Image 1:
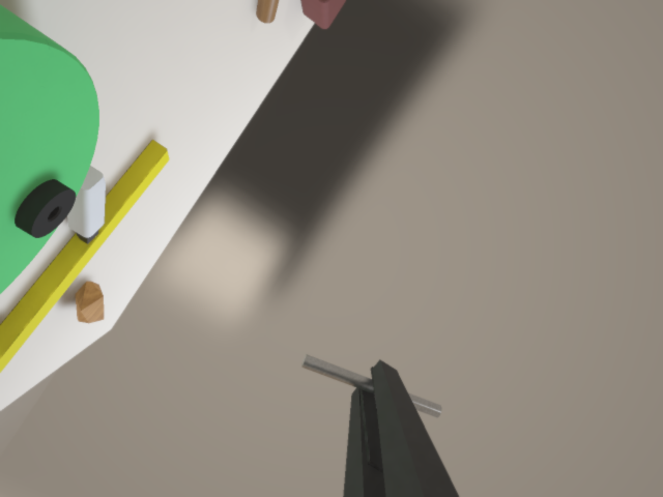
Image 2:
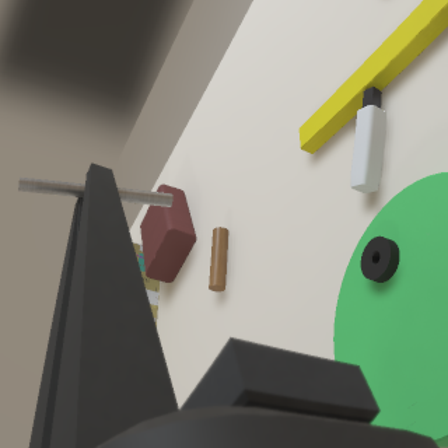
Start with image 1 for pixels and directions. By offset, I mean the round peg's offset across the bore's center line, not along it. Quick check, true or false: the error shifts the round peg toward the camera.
True
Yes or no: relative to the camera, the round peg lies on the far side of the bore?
No
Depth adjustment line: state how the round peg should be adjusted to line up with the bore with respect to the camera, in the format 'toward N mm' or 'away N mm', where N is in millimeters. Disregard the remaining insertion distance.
away 3.2 mm
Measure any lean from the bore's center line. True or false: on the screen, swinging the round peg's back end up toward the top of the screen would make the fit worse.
True
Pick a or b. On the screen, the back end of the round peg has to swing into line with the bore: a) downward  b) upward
a
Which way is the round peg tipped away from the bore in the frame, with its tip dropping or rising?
dropping
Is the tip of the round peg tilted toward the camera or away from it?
away
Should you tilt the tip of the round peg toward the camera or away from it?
toward
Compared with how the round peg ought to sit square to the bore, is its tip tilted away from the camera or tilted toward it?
Away from the camera
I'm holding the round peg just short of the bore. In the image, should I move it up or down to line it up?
down
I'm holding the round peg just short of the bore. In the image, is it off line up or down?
up
